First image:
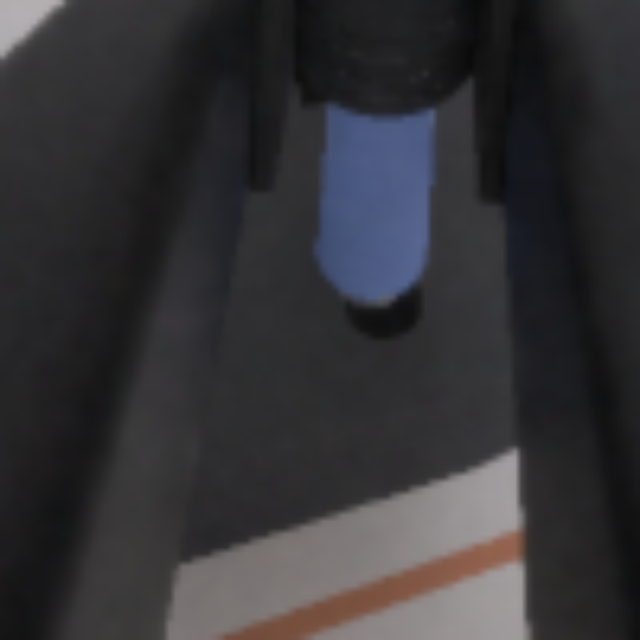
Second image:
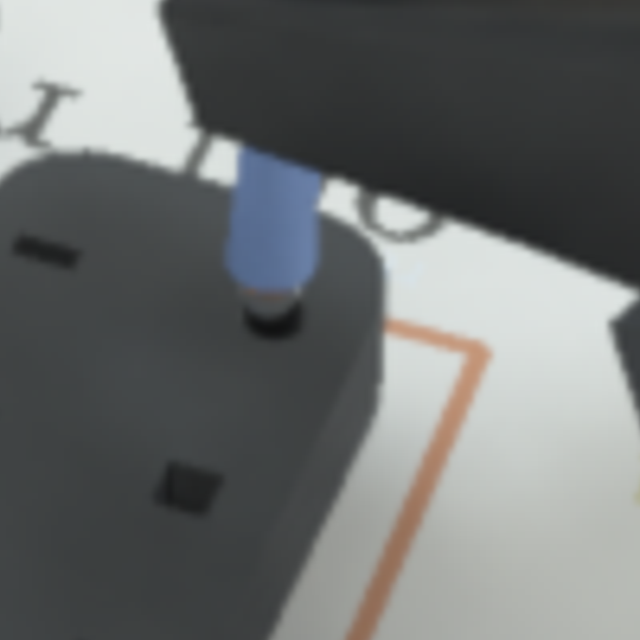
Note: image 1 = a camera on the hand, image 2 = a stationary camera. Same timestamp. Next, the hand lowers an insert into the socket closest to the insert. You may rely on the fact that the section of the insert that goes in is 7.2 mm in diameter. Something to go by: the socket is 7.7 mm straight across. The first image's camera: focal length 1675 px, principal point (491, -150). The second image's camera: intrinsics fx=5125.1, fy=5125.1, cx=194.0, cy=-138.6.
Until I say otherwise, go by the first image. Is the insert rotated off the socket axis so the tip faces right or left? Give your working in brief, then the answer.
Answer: Tip at (370, 285)
30 mm back along its center line: (381, 105)
If it were straight, that would be at (364, 104)
The difference has a component of 17.1 px right
At about 12.13 px/mm, that's 17.1 / 12.13 = 1.4 mm
Its top leans asin(1.4 / 30) = 3° that way, so its tip points left
So: left
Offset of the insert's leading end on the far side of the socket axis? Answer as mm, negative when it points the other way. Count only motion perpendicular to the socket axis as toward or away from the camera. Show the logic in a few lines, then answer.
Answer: The first image: tip at (370, 285), socket at (384, 302)
The second image: tip at (267, 303), socket at (274, 316)
Let g be the gap along the axis, d the offset away from the first image's camera, and s the offset to the right in the first image
s ≈ -1.3 mm
In the first image it looks 1.6 mm out along the axis: 0.47 g + 0.88 d + 0.01 s = 1.6
In the second image it looks 1.5 mm out along the axis: 0.69 g + 0.4 d + 0.6 s = 1.5
Solving: g = 3.2 mm, d = 0.1 mm
So: +0.1
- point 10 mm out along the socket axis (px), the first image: (382, 249)
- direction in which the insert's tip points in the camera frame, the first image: [-0.08, 0.68, 0.72]
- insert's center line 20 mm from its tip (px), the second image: (277, 174)
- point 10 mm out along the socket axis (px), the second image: (276, 255)
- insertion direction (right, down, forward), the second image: [-0.02, 0.75, 0.66]
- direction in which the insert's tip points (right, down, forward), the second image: [-0.05, 0.77, 0.63]
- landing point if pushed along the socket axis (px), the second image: (267, 322)
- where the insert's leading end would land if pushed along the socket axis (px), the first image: (370, 301)
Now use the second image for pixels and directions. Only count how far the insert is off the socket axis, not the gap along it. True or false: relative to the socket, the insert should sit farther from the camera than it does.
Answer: True
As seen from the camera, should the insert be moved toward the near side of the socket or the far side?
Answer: far
